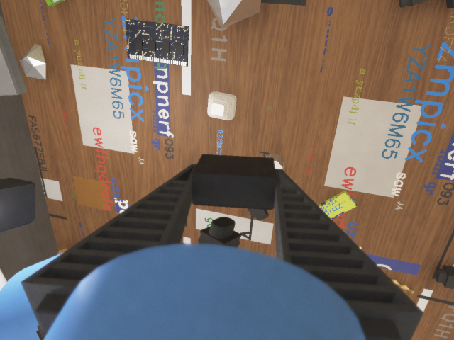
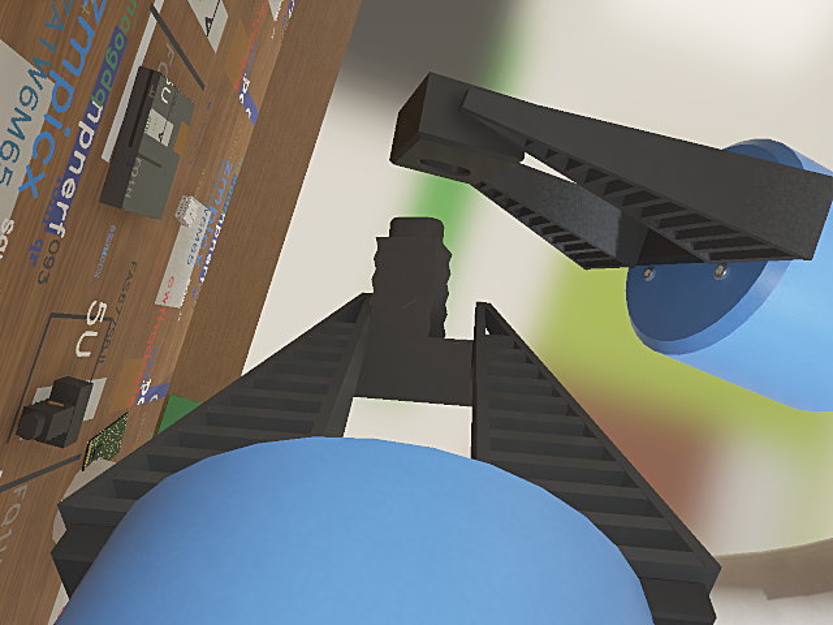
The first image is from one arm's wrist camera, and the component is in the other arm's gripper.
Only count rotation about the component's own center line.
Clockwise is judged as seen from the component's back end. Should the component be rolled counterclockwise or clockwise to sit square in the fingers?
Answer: clockwise
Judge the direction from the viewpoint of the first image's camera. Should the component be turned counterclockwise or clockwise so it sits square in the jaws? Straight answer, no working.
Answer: counterclockwise
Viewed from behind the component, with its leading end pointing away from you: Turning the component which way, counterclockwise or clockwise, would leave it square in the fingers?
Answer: clockwise
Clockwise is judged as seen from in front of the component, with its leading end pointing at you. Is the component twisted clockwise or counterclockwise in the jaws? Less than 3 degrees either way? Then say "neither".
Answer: clockwise
